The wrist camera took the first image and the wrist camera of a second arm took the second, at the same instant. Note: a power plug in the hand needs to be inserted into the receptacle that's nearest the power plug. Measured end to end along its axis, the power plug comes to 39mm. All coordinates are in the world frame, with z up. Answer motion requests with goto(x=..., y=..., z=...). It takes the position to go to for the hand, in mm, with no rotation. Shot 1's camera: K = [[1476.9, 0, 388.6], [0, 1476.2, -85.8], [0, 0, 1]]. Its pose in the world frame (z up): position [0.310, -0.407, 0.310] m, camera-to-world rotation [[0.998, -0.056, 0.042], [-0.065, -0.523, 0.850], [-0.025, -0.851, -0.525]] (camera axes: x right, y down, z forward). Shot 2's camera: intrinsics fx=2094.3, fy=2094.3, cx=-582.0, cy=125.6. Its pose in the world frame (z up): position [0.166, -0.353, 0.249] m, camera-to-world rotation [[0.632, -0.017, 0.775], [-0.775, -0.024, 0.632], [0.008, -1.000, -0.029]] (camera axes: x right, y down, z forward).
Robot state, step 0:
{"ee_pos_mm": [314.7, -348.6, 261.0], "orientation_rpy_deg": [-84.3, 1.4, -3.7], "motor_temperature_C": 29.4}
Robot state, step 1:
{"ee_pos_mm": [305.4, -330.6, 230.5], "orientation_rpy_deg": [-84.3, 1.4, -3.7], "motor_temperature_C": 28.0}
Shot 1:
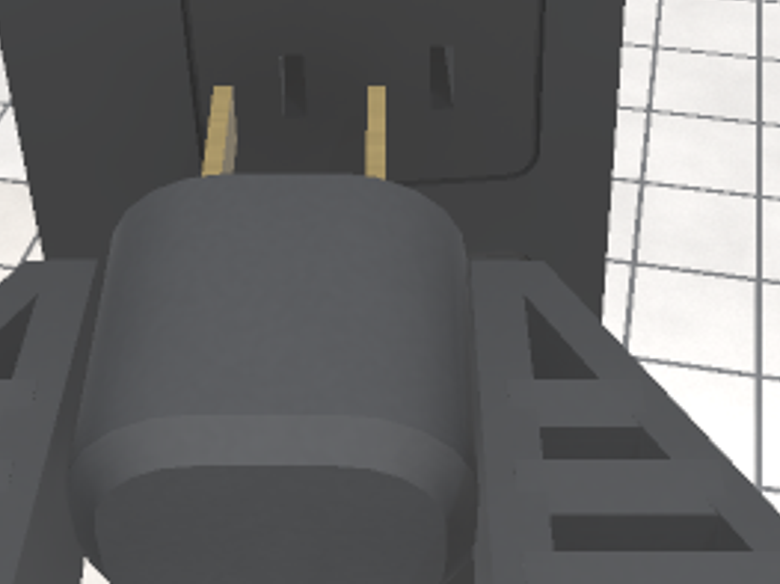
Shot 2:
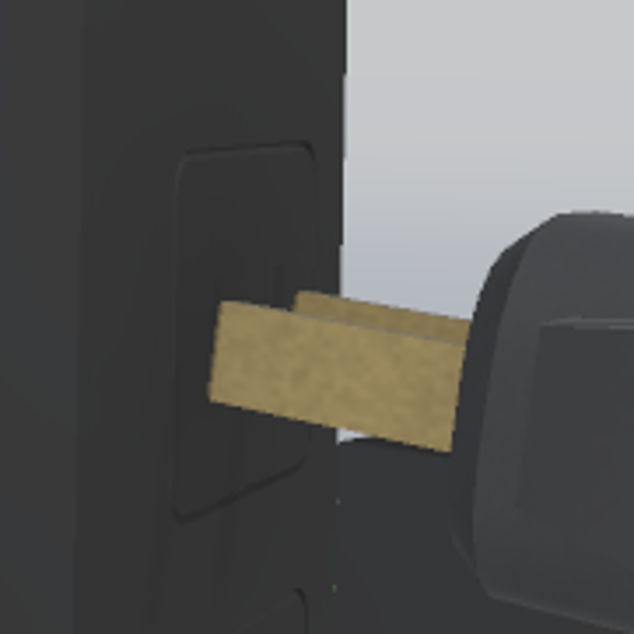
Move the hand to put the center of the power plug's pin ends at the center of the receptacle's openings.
goto(x=311.1, y=-328.4, z=231.2)
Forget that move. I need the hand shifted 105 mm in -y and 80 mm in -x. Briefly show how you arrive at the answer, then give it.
Now at [305.4, -330.6, 230.5]
Move by [-80.0, -105.0, 0.0]
x: 305.4 - 80.0 = 225.4
y: -330.6 - 105.0 = -435.6
z: 230.5 + 0.0 = 230.5
Final answer: goto(x=225.4, y=-435.6, z=230.5)
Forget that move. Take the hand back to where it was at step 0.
goto(x=314.7, y=-348.6, z=261.0)
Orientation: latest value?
[-84.3, 1.4, -3.7]
